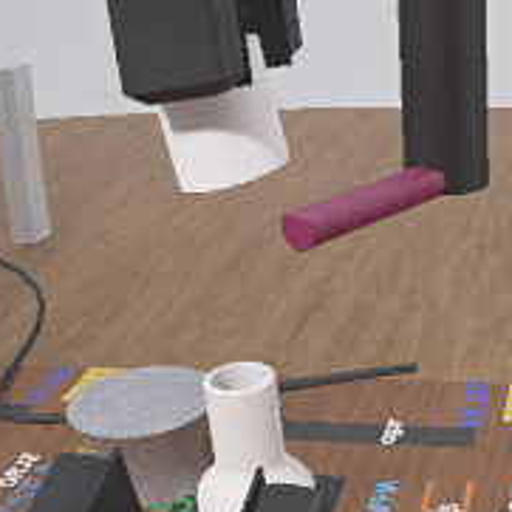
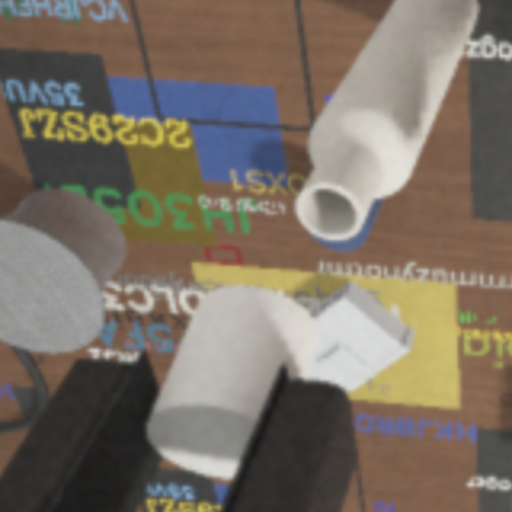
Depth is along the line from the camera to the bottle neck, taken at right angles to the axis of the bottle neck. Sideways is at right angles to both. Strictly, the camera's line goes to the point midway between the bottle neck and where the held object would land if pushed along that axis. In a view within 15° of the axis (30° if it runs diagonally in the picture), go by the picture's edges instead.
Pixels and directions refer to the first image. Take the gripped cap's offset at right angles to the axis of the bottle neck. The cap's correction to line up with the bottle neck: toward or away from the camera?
Away
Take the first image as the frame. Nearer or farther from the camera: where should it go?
farther
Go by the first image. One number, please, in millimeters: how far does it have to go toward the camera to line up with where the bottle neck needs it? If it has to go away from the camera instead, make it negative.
-1.2 mm
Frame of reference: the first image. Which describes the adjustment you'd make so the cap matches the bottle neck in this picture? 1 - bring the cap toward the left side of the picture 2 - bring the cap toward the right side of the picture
1
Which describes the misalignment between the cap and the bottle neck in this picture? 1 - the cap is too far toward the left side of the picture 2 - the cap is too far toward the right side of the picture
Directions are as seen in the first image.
2
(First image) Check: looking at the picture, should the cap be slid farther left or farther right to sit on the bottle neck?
Farther left
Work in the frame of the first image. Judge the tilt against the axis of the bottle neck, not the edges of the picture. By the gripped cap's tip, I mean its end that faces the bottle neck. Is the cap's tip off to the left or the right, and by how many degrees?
The right, 11°
